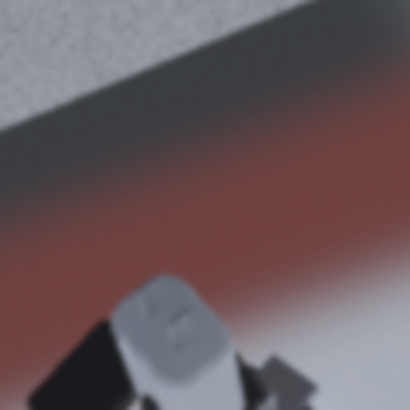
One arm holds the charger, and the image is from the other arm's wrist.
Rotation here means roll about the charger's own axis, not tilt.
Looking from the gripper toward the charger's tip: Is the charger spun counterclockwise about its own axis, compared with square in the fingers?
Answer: yes
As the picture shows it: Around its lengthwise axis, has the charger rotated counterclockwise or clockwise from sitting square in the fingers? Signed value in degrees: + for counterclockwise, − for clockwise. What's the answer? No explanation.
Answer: -11
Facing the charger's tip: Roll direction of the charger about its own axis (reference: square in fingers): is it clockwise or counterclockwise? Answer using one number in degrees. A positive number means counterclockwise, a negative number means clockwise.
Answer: -11
